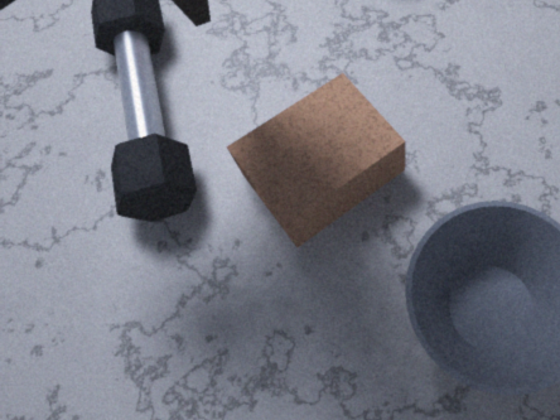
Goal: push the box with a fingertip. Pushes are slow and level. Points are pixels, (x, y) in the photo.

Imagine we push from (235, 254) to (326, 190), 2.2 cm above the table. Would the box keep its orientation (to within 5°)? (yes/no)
no
